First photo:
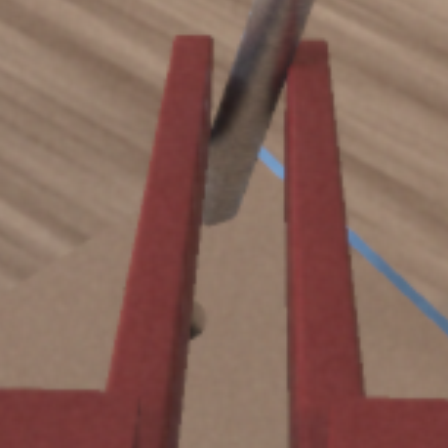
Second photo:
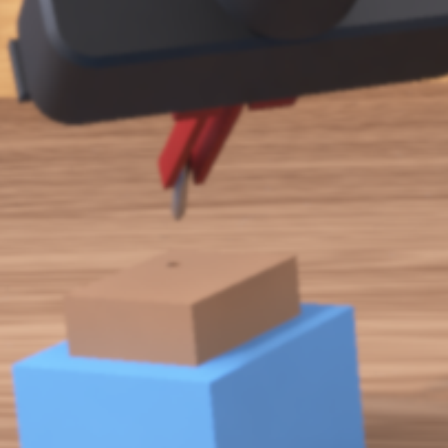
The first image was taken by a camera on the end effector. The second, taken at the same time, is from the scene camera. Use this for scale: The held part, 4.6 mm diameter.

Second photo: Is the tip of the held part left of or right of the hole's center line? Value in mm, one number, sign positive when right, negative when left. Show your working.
Bottom at [177, 220], hole at [175, 264]
Gap along the axis ≈ 13.4 mm
Pushed straight in, it lands at [181, 262]
Its miss has a component of 6.3 px right
Scale that way ≈ 3.23 px/mm
Offset = 6.3 / 3.23 = 2.0 mm
So: 2.0
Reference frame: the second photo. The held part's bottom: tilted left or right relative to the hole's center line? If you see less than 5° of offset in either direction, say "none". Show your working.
Bottom at [177, 220]
10 mm back along its center line: [180, 189]
If it were straight, that would be at [174, 189]
The difference has a component of 6.2 px right
At about 3.24 px/mm, that's 6.2 / 3.24 = 1.9 mm
Its rear end leans asin(1.9 / 10) = 11° that way, so its bottom points left
So: left
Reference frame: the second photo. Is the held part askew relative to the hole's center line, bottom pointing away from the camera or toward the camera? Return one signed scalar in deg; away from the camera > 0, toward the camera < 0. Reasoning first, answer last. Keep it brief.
If it were straight, the held part would be seen about 78° from end-on
It's seen about 80° from end-on
Its rear end leans 80 - 78 = 2° away from the camera, so its bottom points toward the camera
So: -2
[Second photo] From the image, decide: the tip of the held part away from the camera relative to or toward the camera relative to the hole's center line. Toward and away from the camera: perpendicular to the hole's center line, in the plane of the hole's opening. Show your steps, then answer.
The second photo: bottom at [177, 220], hole at [175, 264]
The first photo: bottom at [207, 220], hole at [180, 319]
Let g be the gap along the axis, d the offset away from the second photo's camera, and s the offset to the right in the second photo
s ≈ 2.0 mm
In the second photo it looks 13.5 mm out along the axis: 0.97 g + 0.23 d = 13.5
In the first photo it looks 8.6 mm out along the axis: 0.57 g + 0.79 d - 0.23 s = 8.6
Solving: g = 13.5 mm, d = 1.7 mm
So: away
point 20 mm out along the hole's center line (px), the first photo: [181, 184]
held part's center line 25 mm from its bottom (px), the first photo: [272, 34]
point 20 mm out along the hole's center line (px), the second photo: [169, 201]
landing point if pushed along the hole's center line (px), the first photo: [206, 308]
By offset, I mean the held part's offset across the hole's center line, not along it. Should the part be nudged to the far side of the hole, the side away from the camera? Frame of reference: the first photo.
No
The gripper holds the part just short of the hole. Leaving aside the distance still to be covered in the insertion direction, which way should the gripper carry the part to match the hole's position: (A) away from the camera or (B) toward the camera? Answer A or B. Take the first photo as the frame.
B
